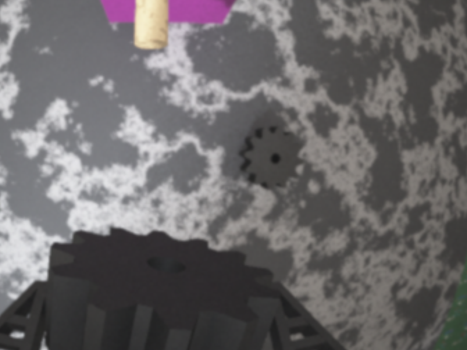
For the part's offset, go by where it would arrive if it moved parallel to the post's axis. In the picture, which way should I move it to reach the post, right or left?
left
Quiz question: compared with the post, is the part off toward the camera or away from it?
Toward it
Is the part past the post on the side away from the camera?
No
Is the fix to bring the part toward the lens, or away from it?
Away from the lens, 5.6 mm.
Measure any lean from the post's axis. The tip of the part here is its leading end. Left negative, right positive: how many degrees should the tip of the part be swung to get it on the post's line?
-9.5°
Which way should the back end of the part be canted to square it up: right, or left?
It should be canted right.
